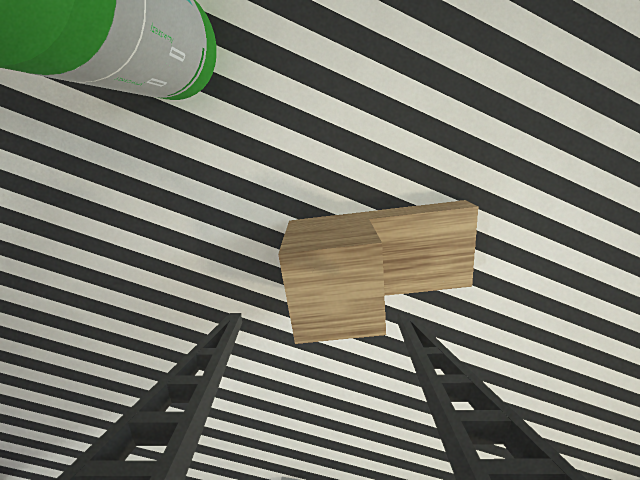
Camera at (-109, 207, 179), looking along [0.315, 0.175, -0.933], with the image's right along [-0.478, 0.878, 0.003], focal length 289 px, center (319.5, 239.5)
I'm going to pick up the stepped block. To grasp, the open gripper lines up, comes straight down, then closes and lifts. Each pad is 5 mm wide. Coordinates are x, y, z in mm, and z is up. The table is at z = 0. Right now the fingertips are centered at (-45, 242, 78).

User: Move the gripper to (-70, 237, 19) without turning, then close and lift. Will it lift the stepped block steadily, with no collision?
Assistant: No.

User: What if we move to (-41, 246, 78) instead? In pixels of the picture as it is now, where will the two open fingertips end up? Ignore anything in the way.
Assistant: (246, 327) and (400, 327)

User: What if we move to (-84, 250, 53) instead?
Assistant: (305, 228) and (446, 228)

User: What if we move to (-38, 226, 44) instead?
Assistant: (224, 275) and (349, 274)
